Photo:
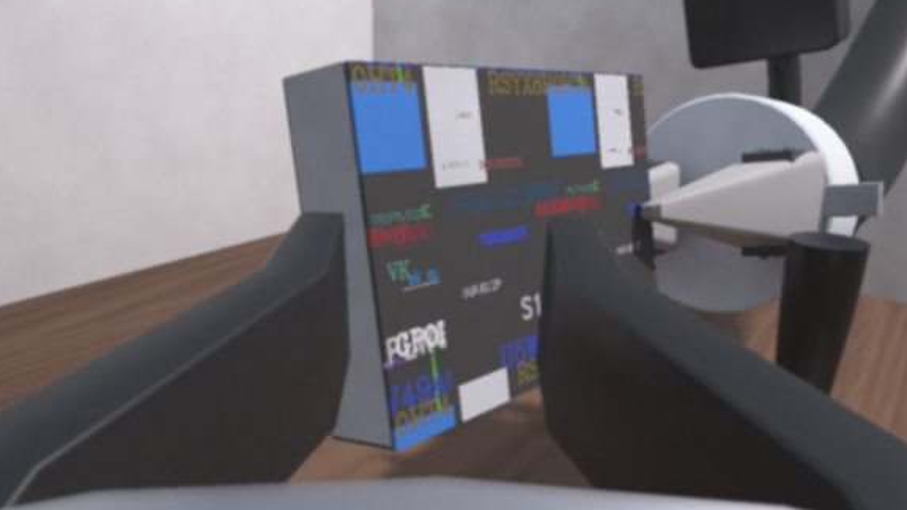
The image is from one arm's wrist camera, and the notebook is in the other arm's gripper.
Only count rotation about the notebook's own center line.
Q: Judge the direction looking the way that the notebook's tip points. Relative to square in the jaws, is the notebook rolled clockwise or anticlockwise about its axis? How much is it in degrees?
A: 2 deg clockwise
